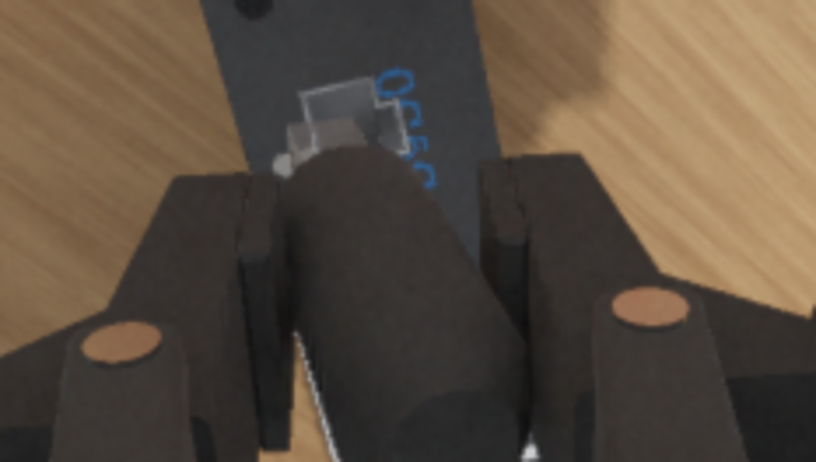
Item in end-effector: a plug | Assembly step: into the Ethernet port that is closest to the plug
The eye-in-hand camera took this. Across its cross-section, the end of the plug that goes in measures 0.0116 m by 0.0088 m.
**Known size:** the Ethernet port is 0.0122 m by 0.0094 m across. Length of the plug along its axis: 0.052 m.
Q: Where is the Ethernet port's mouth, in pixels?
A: [349, 139]
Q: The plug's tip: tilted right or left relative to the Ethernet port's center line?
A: left
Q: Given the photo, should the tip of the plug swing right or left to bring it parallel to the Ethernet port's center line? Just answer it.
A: right
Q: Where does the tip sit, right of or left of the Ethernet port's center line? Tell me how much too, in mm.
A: left, 3.4 mm
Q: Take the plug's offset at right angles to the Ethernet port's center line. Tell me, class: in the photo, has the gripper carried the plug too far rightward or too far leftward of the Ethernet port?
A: It has carried it too far leftward.
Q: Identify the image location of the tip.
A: [324, 173]
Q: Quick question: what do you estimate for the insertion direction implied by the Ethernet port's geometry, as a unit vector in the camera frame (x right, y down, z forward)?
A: [-0.15, -0.44, 0.88]
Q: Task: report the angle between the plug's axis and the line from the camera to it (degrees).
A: 24°
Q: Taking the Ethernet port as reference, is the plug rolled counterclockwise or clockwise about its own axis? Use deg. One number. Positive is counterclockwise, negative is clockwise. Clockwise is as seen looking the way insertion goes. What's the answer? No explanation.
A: -9
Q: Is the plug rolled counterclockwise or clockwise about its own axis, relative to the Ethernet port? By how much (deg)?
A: clockwise, 9°
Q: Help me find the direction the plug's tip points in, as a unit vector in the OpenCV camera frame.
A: [-0.25, -0.43, 0.87]
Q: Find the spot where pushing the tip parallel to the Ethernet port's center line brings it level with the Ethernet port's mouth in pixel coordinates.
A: [316, 133]
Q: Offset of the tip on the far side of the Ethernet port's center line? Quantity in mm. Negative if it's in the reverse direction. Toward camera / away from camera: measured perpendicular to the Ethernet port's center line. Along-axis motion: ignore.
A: -1.4
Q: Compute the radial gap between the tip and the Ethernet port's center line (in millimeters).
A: 3.7 mm
